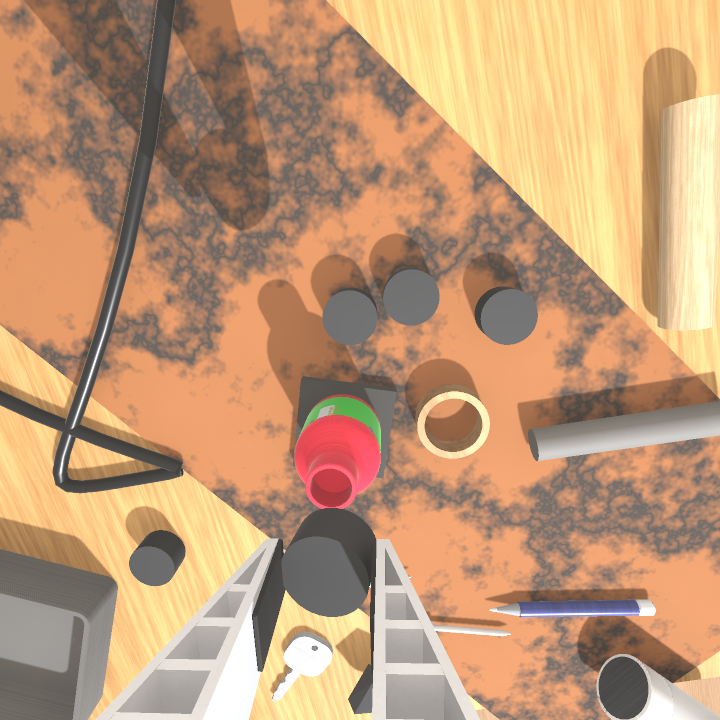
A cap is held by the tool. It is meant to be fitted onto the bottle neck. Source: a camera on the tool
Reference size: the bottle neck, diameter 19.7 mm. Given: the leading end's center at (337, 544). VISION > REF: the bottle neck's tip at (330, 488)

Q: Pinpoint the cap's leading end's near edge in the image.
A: (343, 508)
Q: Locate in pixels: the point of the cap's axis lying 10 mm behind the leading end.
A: (328, 567)
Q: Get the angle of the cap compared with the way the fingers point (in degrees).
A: 9
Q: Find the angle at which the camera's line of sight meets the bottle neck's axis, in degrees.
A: 31
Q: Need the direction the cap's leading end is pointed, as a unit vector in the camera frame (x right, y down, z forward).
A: [0.20, -0.23, 0.95]
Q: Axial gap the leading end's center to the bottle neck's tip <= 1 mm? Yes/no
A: No
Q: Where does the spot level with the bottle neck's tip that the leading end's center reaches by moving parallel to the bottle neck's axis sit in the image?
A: (346, 481)
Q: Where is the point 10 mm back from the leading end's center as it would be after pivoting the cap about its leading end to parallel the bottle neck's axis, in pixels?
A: (333, 567)
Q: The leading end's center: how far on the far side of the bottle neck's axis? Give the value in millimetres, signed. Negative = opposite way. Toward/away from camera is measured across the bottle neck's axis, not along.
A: -4.1
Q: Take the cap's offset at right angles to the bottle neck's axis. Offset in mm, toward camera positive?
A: 4.1 mm
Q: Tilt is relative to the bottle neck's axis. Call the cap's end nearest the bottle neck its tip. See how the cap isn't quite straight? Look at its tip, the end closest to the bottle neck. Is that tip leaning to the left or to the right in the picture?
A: Right
